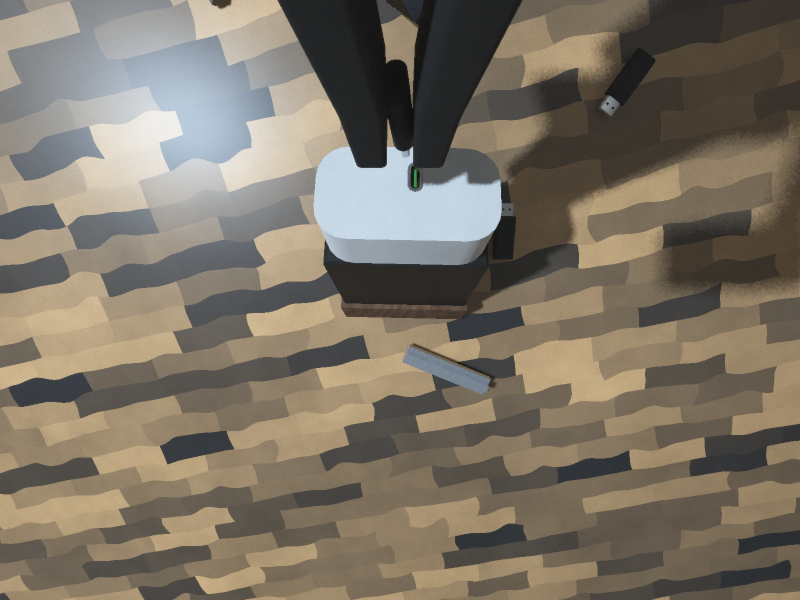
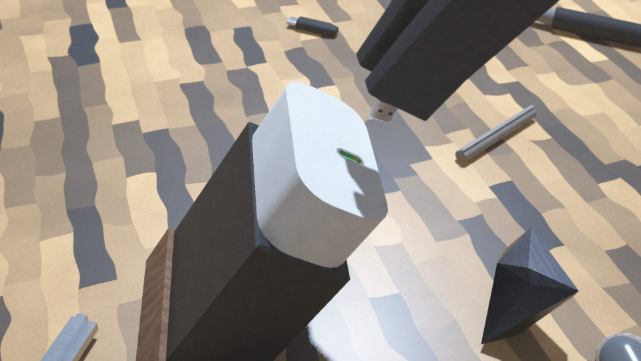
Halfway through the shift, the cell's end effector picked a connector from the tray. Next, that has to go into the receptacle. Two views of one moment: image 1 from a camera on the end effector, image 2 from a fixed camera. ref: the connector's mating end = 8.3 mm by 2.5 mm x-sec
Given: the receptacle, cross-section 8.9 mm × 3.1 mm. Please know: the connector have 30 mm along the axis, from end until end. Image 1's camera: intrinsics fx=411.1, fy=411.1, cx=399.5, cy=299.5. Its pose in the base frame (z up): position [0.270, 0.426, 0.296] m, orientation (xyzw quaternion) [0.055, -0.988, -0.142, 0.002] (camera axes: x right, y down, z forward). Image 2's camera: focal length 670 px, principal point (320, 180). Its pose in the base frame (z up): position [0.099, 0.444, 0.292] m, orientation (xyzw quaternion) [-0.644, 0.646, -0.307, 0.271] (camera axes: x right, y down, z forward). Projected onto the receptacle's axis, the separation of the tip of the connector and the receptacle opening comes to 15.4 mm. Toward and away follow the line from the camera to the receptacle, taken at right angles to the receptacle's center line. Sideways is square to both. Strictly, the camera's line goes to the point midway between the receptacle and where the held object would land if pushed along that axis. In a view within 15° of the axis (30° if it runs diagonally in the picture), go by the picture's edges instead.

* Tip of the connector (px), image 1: (405, 144)
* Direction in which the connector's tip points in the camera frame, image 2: [-0.40, 0.76, 0.51]
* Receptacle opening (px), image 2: (350, 156)
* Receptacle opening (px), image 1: (415, 176)
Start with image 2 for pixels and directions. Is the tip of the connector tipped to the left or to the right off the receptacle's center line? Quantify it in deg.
10° right
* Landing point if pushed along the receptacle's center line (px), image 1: (405, 172)
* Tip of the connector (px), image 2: (379, 118)
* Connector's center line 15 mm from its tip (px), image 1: (401, 117)
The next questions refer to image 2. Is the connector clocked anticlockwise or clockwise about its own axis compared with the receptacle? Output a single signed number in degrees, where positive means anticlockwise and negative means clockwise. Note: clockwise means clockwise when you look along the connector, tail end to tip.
1
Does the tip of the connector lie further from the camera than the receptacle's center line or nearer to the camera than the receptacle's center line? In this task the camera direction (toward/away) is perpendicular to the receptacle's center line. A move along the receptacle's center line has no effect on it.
Further
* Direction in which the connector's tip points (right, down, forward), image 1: [0.09, 0.10, 0.99]
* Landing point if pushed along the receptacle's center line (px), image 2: (352, 151)
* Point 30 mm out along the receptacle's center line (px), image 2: (405, 89)
